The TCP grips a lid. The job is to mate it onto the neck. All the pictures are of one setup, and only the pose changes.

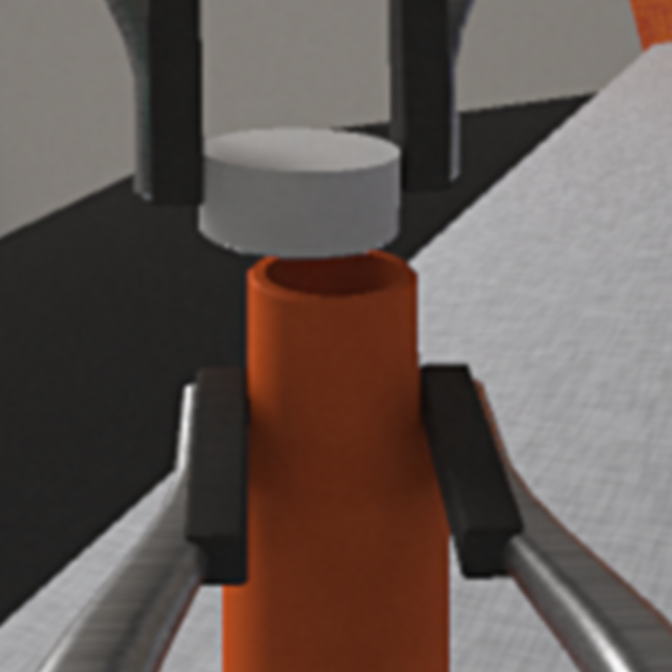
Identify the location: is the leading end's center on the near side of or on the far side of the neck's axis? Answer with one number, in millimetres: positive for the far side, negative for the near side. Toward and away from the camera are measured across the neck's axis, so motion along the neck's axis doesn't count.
2
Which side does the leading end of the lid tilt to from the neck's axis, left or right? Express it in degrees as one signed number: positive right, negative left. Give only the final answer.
-1
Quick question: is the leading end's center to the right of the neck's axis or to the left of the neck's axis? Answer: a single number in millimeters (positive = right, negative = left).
-5
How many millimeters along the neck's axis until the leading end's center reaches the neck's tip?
6 mm

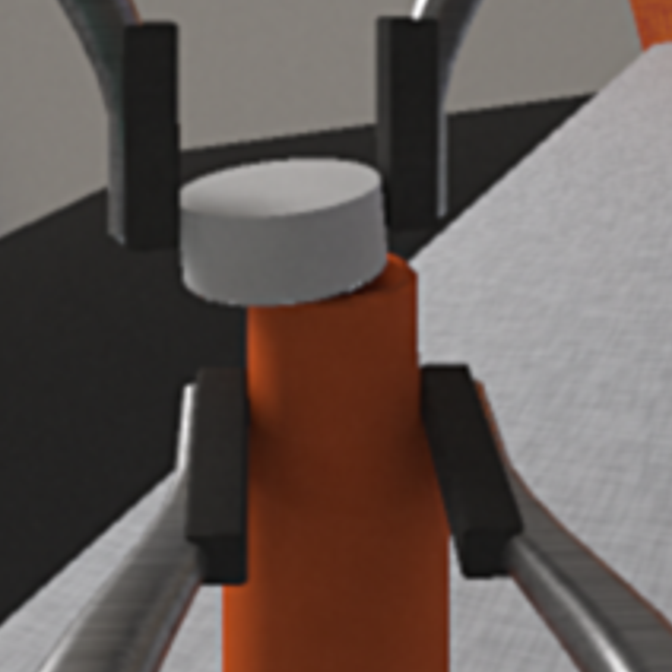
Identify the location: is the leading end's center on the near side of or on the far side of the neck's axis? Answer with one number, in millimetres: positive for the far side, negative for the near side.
-2
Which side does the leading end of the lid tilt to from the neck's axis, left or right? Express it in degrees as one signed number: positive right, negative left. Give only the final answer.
5
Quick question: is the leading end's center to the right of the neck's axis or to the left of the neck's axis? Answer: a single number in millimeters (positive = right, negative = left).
-7
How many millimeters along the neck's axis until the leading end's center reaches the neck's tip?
2 mm

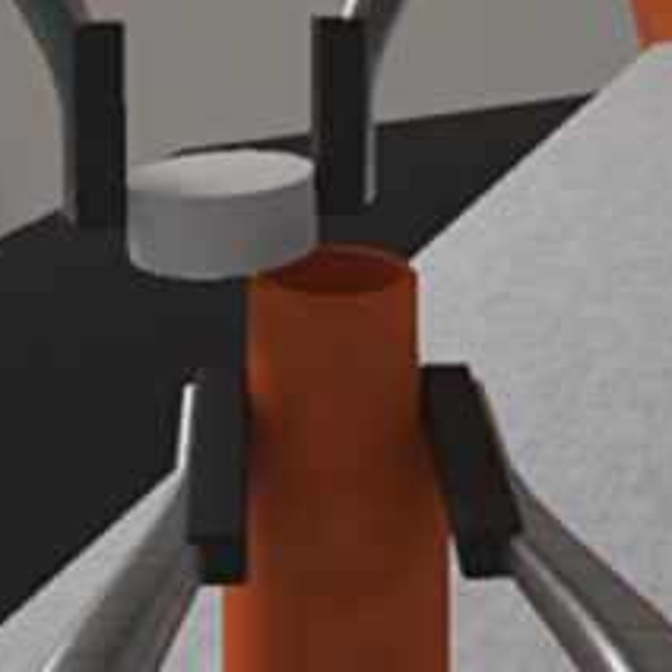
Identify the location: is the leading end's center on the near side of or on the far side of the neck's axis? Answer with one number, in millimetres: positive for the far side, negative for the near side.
10
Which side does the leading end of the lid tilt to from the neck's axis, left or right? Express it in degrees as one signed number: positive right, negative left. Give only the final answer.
3
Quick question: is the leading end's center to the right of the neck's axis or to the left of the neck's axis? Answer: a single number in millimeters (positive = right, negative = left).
-17
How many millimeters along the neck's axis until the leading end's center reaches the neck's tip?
1 mm

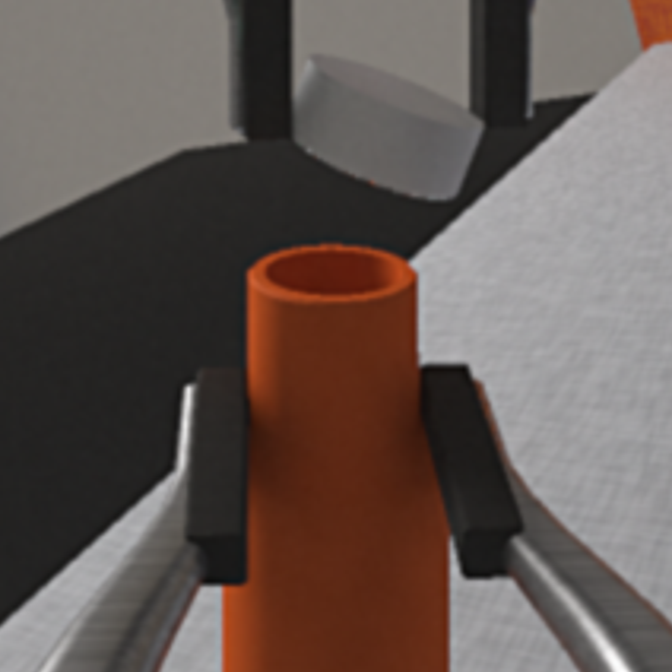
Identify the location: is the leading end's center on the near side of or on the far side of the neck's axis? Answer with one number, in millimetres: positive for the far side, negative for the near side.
14
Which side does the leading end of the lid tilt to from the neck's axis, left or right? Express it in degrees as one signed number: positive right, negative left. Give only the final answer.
-21
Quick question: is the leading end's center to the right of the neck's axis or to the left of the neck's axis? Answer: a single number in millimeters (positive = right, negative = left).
6
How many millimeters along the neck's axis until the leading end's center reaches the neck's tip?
14 mm

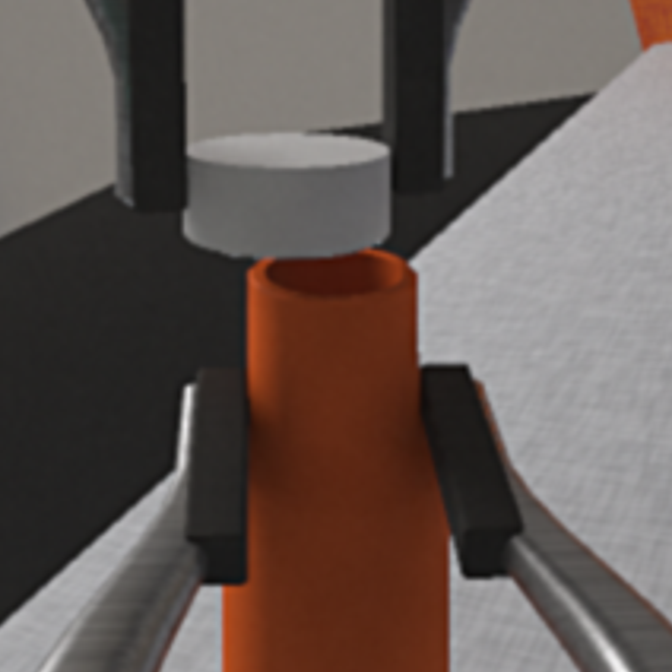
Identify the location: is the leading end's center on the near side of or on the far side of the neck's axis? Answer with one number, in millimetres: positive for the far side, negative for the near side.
-3
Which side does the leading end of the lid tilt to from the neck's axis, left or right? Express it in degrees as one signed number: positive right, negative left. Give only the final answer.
0
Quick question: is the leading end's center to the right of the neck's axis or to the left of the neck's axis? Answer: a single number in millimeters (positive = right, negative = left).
-7
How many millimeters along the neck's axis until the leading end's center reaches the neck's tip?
7 mm

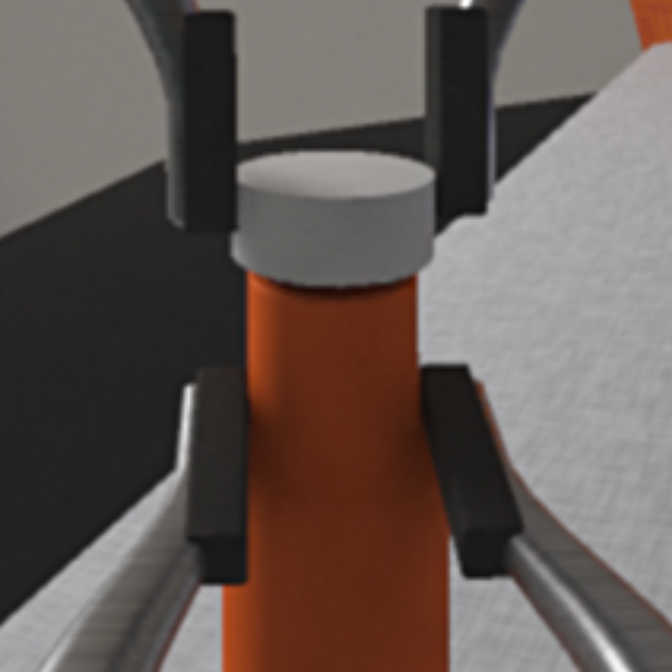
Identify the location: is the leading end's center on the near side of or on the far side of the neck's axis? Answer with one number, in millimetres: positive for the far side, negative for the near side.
0
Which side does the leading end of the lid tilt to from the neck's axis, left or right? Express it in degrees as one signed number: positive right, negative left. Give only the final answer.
0
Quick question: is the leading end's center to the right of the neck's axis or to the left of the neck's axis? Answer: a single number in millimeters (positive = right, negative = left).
0
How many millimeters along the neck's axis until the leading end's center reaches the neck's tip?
3 mm

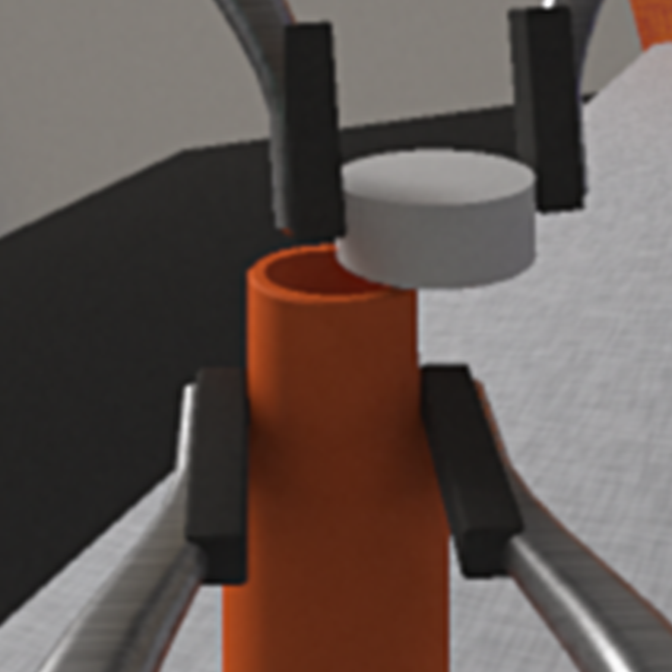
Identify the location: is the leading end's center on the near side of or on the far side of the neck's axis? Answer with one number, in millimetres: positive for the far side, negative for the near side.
4
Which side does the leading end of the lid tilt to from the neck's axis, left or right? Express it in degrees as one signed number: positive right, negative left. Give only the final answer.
2
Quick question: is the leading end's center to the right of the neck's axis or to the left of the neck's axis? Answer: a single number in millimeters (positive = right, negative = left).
15
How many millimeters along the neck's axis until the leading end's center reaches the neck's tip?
2 mm

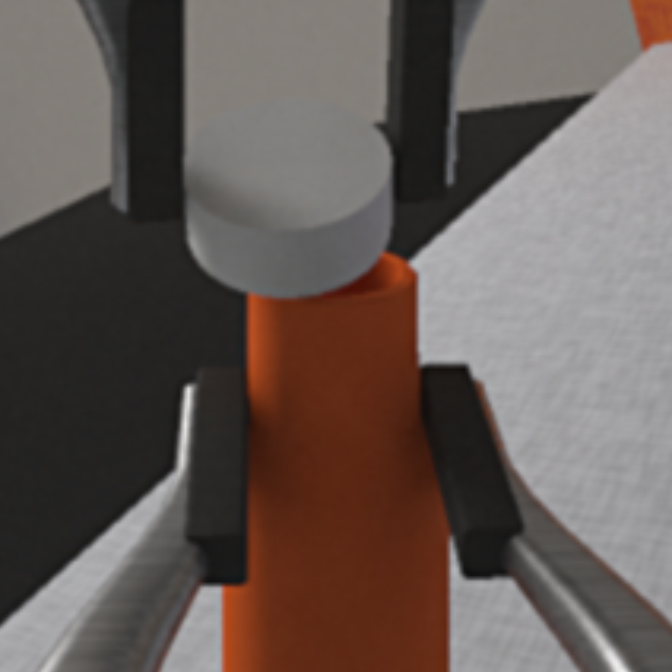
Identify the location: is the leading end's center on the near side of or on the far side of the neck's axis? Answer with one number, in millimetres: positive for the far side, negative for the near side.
-1
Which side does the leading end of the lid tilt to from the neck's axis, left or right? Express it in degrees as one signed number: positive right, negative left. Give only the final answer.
2
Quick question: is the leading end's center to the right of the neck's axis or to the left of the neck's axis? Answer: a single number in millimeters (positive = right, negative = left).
-6
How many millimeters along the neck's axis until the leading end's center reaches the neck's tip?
8 mm
